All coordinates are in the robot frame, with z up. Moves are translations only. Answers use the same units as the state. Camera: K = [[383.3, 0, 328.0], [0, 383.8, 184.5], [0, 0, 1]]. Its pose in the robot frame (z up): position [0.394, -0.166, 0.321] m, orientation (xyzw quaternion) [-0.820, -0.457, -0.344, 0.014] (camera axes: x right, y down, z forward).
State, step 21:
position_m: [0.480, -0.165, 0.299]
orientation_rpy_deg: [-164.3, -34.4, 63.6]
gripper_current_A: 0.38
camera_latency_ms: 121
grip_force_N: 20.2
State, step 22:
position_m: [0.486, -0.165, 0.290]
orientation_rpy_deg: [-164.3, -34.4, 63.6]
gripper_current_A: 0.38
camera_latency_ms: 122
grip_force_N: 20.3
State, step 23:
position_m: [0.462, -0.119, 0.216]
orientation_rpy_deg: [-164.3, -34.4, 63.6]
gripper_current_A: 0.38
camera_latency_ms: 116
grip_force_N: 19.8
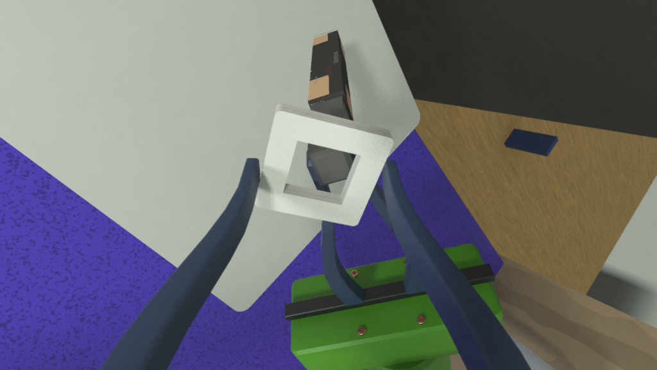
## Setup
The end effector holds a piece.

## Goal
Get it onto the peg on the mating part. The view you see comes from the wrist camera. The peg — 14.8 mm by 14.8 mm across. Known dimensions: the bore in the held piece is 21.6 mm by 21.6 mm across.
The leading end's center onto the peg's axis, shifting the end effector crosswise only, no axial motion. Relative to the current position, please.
[0.004, 0.003, 0.002]
